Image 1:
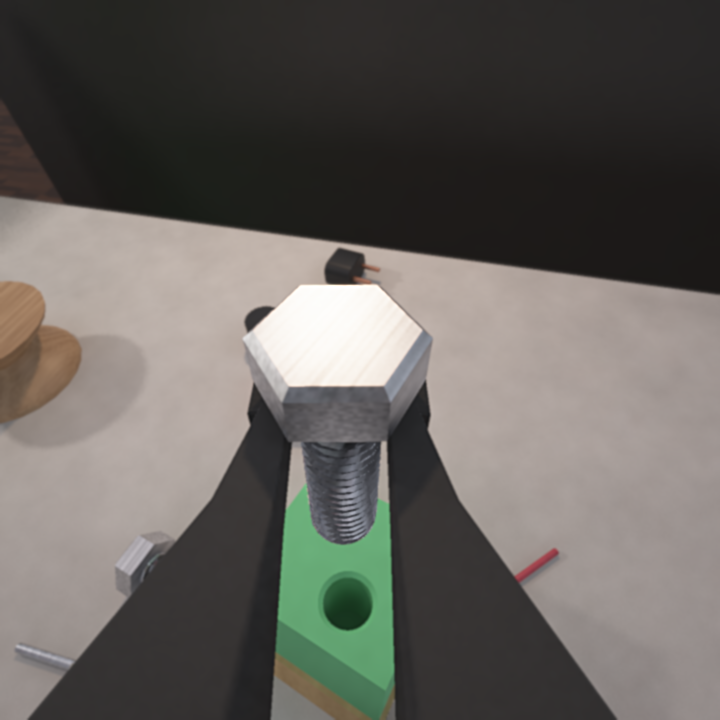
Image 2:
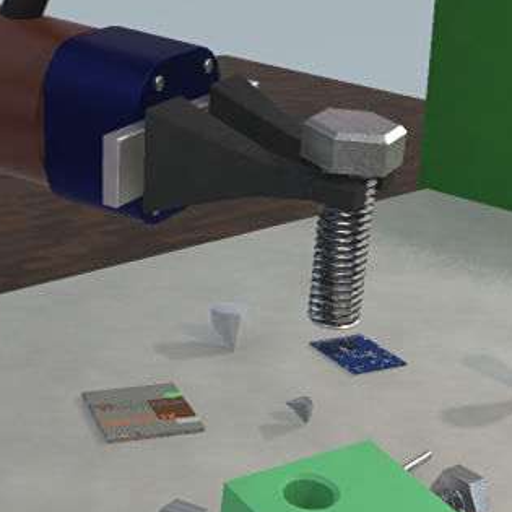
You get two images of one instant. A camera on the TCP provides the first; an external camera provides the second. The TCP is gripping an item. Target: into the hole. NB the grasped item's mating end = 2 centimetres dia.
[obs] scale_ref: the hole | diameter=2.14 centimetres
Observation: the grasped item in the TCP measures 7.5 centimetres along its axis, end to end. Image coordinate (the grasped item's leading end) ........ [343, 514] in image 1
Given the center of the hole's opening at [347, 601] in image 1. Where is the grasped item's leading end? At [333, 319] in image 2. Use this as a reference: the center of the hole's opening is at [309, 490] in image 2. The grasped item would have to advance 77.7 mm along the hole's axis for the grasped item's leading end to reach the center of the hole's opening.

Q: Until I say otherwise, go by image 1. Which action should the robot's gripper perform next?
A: Tilt the item's back end 3° farther from the camera, pivoting on its tip. Shift the item 1.5 mm right and 2.4 mm farther from the camera. Then guide it straight in.
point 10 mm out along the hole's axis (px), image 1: [347, 592]
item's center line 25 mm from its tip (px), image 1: [342, 471]
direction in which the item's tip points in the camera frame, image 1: [0.00, 0.69, 0.72]
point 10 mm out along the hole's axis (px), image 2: [312, 470]
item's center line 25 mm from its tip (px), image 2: [340, 257]
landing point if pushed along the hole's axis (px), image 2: [305, 487]
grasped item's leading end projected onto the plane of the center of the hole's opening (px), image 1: [344, 607]
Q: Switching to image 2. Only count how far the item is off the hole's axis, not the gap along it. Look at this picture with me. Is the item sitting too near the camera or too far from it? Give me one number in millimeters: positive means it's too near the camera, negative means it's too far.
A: -2.1 mm
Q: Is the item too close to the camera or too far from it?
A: Too far
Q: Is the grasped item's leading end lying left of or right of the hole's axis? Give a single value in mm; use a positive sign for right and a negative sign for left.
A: -1.8
